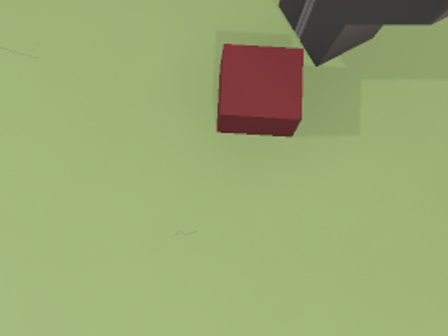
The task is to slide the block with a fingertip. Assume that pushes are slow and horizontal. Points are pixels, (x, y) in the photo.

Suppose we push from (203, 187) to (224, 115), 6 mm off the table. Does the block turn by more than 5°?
Yes
